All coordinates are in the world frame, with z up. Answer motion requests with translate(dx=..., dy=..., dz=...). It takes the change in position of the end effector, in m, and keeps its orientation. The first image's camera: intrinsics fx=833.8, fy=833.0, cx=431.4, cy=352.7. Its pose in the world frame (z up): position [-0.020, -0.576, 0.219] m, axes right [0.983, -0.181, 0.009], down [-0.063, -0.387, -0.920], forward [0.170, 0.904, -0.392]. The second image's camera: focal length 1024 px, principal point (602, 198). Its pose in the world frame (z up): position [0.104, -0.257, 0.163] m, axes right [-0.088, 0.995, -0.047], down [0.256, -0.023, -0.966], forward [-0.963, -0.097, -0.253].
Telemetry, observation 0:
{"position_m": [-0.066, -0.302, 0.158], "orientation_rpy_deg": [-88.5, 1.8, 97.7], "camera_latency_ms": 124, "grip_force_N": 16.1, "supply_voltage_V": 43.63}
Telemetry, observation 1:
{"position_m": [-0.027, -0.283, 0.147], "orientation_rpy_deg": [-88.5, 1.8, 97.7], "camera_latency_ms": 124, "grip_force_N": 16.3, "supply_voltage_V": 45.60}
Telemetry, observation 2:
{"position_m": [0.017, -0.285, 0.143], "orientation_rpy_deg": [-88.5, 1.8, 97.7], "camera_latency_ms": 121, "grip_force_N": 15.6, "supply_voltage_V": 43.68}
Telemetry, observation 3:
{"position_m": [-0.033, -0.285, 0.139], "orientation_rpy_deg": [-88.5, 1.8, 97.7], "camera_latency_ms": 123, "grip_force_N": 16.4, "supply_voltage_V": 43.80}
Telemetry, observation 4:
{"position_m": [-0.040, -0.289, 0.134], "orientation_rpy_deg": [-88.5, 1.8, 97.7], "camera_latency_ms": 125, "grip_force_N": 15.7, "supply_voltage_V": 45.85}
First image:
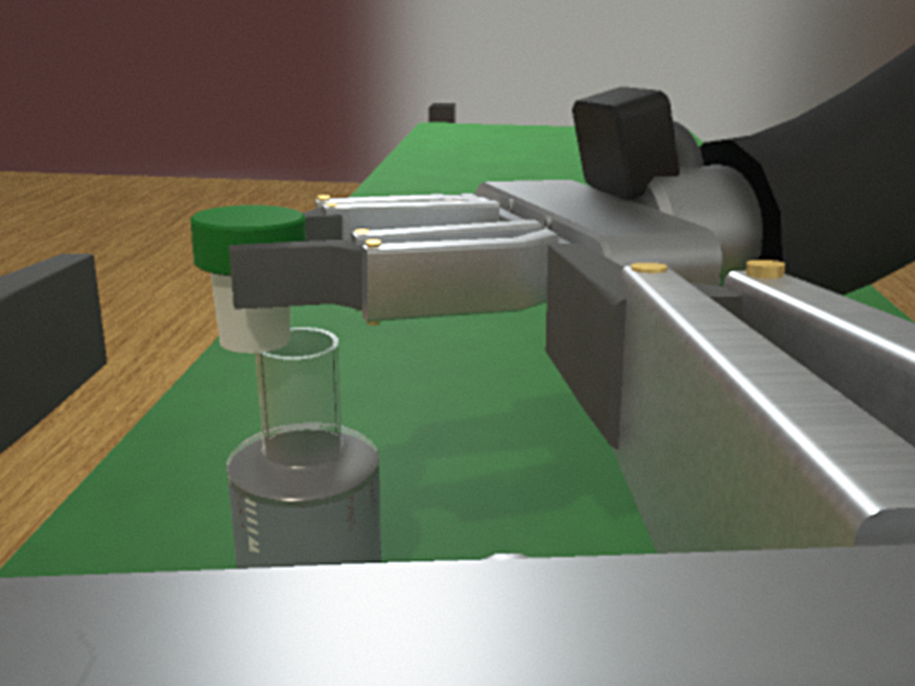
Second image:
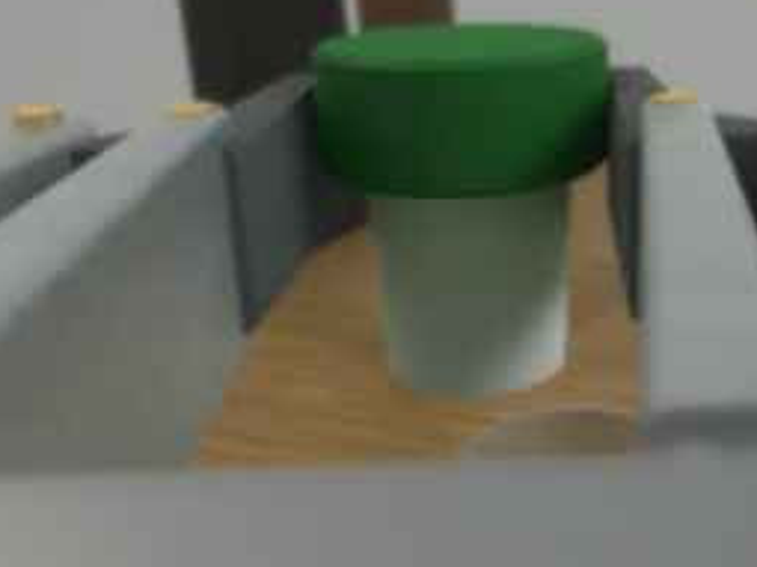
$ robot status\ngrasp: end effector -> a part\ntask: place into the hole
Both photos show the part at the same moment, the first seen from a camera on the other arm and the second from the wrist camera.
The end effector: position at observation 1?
[-0.027, -0.283, 0.147]
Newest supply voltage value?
45.85 V
